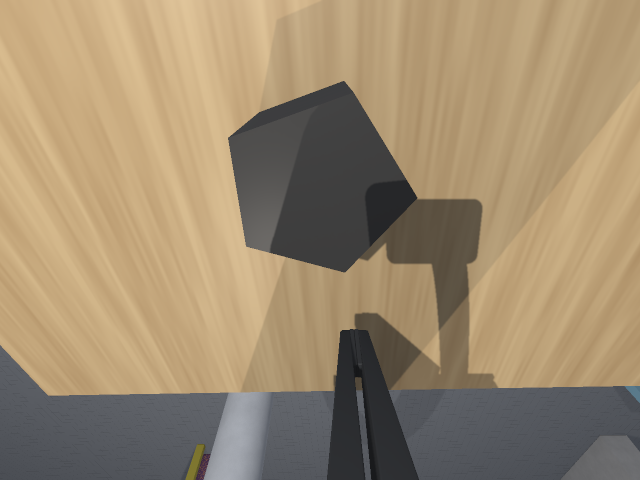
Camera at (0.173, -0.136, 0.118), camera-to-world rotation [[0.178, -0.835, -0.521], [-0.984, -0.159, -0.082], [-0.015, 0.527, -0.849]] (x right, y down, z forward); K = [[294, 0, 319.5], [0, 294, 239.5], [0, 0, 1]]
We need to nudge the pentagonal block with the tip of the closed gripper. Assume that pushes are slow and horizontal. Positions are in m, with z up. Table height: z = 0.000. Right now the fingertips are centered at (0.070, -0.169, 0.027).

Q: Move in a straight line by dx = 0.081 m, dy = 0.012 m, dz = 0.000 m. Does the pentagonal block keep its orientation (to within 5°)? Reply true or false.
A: false

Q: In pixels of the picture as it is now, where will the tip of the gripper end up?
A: (378, 154)

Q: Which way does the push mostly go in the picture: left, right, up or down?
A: up

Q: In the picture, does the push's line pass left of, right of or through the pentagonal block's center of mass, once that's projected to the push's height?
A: Right of it
